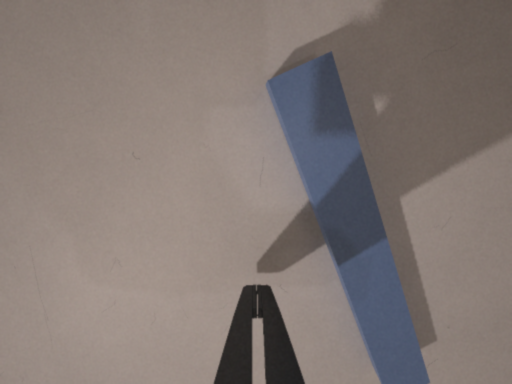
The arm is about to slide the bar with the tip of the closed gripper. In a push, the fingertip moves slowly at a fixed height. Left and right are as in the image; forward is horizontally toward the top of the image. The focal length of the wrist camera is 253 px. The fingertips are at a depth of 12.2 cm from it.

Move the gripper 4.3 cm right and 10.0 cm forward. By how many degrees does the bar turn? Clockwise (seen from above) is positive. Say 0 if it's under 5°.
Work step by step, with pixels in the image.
The push goes from (256, 288) to (375, 56).
In the image, it goes mostly up.
The center of mass is at (357, 252).
The push's line passes left of the center of mass.
Pushing up, left of the center of mass, turns it clockwise.
Answer: 23

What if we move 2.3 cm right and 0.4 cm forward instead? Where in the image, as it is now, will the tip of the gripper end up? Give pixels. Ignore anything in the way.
(305, 282)

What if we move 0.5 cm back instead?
(256, 296)

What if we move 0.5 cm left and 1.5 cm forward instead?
(246, 262)
